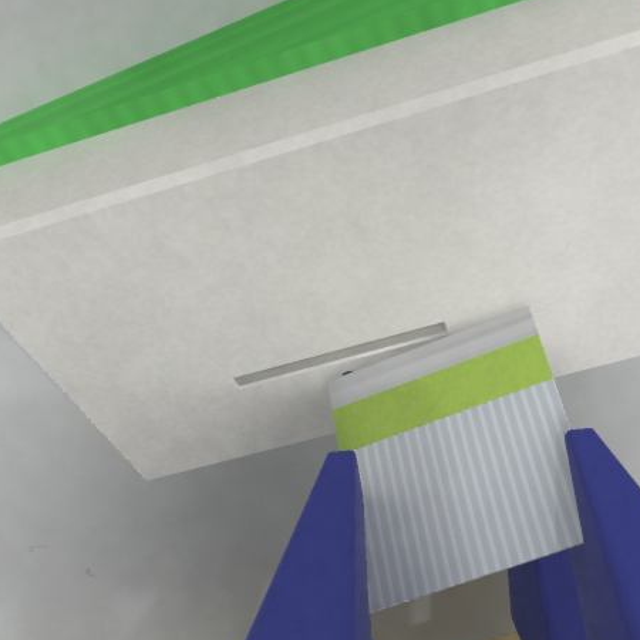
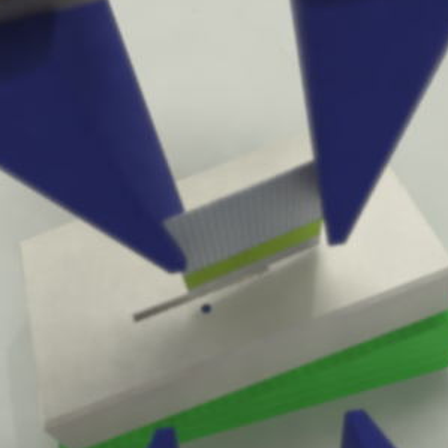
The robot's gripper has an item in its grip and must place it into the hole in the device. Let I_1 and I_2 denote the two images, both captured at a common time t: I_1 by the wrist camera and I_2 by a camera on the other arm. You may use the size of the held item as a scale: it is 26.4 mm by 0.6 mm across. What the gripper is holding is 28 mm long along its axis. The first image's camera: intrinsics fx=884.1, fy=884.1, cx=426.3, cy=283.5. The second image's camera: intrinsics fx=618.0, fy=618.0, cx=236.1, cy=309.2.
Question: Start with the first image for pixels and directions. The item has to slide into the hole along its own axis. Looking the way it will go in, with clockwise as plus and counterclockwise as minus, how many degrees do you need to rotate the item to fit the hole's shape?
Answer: +4.5°
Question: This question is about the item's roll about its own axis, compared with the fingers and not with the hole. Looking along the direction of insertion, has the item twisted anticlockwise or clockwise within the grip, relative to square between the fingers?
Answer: anticlockwise
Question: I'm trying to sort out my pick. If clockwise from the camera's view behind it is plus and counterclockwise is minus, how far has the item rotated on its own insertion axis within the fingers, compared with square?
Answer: -17.9°
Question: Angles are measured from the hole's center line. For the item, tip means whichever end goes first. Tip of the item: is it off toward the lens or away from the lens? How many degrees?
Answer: Toward the lens, 10.9°
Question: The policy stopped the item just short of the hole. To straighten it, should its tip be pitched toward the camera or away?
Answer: Its tip should be pitched away from the camera.
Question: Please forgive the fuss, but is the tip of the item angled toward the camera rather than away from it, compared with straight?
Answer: Yes
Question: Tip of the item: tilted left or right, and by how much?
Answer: Left by 7.5°
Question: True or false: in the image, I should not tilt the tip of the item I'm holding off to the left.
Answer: True
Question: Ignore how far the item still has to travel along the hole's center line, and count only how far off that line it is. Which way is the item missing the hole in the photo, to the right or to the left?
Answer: It's missing it to the right.
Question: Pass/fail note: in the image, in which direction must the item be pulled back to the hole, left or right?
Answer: Left
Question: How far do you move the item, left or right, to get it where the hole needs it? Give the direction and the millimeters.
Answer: 10.8 mm left
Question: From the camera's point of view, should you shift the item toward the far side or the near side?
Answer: The far side
